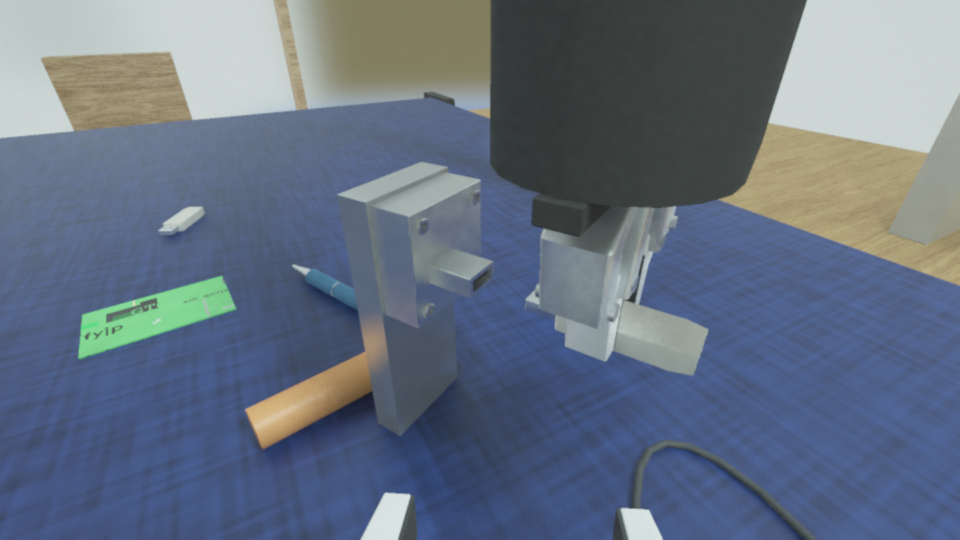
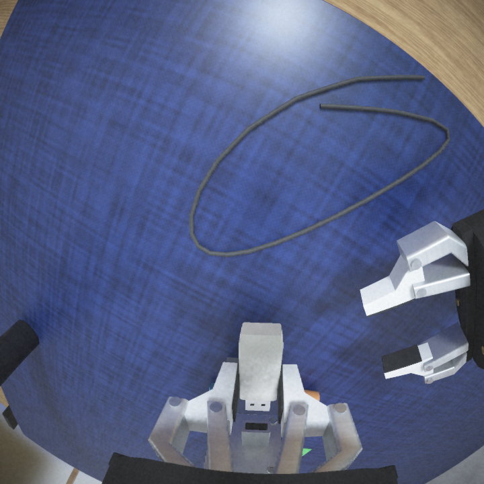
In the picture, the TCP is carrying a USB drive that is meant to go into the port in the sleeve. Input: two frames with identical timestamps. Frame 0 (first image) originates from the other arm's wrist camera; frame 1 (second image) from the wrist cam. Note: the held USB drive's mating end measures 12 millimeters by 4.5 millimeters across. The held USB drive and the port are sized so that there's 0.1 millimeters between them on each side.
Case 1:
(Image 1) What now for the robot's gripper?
It's lined up and straight, so push it straight in.
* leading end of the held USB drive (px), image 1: [533, 296]
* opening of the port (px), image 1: [482, 279]
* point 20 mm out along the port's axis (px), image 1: [531, 295]
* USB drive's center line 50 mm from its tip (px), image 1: [688, 347]
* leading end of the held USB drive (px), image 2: [257, 407]
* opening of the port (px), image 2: [256, 426]
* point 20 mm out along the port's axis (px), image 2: [257, 408]
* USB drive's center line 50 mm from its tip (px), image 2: [261, 335]
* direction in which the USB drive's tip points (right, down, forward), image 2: [0.01, 0.94, 0.34]
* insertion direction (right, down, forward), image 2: [0.01, 0.94, 0.33]
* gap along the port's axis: 20.7 mm
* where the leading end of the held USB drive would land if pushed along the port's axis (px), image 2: [256, 426]
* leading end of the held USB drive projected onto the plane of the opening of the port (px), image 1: [482, 279]
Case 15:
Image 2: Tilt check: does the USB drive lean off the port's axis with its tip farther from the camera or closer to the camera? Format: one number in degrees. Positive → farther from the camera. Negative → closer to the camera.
0
